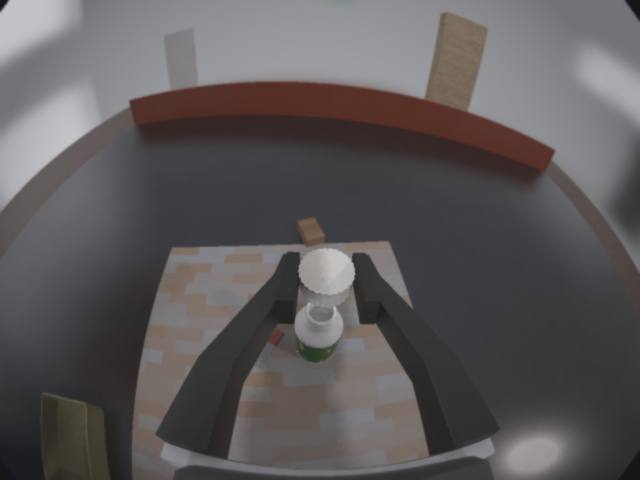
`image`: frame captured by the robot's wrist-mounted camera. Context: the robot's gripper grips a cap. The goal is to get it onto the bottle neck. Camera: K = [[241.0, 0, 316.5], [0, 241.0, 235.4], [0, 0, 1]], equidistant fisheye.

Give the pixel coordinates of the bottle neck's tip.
[321, 310]

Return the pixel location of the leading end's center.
[325, 284]

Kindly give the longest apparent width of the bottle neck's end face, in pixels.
30 px

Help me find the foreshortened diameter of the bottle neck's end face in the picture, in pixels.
26 px

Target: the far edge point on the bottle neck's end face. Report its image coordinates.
[323, 297]

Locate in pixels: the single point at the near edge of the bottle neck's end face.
[319, 324]

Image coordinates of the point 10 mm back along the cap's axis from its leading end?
[326, 274]

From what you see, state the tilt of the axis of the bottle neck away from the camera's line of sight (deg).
26.7°

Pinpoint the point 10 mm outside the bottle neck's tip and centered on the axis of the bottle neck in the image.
[322, 304]

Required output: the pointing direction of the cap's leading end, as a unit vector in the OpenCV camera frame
[-0.02, 0.69, 0.73]

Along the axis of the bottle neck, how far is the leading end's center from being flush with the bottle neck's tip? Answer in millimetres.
44.6 mm

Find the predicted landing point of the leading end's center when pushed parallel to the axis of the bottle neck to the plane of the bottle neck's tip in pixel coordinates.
[320, 318]

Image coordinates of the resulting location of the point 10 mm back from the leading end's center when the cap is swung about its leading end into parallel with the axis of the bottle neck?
[327, 274]

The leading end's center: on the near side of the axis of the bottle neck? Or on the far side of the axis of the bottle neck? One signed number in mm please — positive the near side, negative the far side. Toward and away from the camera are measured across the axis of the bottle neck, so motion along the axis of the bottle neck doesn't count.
6.0

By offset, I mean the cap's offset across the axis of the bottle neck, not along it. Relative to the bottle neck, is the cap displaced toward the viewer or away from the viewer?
Toward the viewer

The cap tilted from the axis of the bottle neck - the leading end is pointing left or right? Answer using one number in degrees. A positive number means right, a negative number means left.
1.7

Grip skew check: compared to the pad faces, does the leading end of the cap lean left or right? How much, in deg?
left, 1.1°
